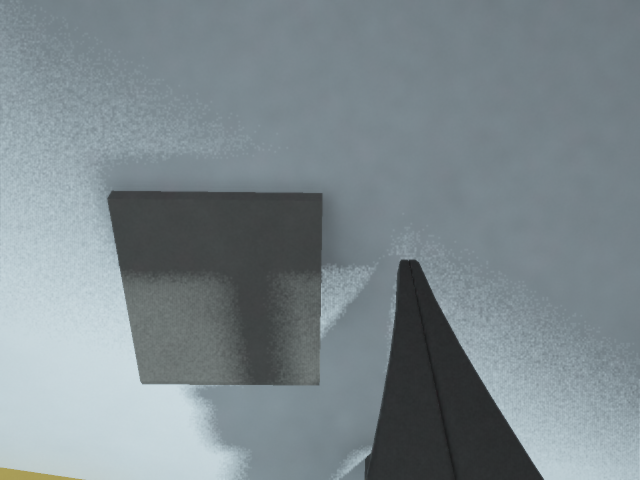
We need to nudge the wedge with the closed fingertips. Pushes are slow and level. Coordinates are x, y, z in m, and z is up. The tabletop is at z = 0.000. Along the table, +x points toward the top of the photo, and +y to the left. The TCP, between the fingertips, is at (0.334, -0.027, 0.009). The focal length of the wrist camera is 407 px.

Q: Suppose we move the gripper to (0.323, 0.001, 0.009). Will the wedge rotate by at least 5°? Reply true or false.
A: false
